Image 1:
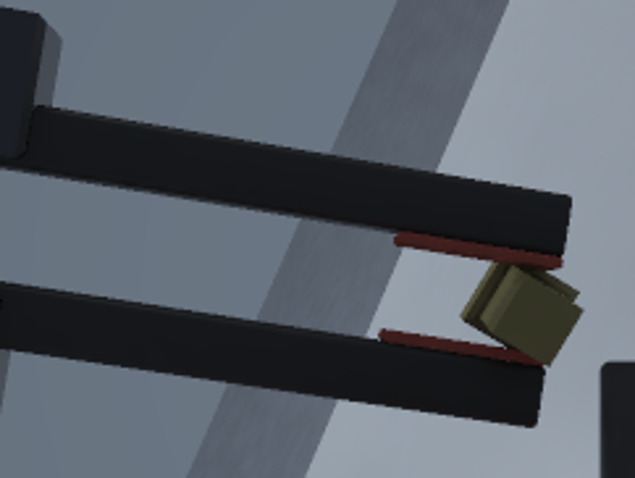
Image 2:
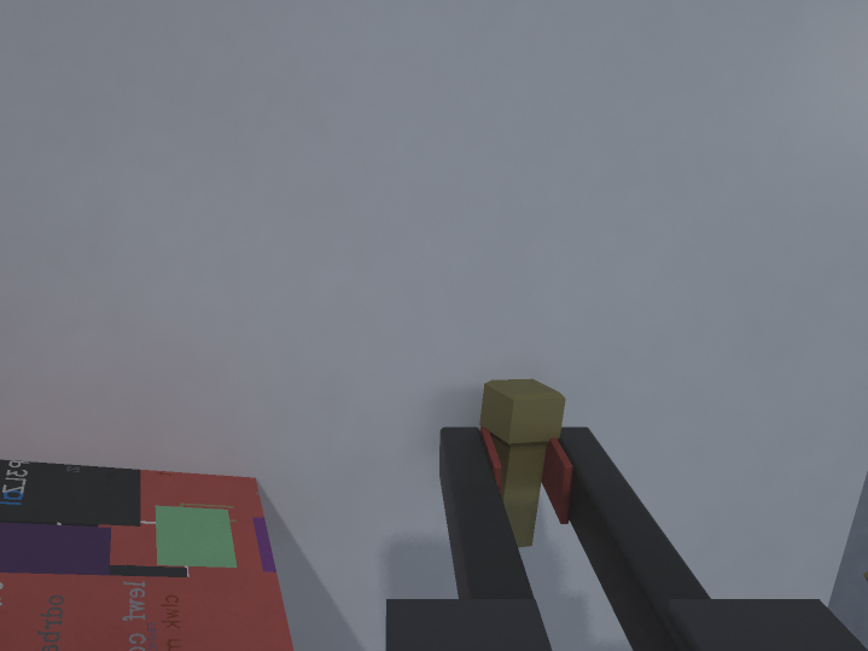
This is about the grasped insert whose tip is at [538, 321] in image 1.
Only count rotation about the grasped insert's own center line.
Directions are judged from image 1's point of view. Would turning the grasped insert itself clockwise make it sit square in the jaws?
No
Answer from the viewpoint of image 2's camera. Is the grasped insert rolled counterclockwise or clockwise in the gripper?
Counterclockwise
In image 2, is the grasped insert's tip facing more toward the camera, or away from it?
Away
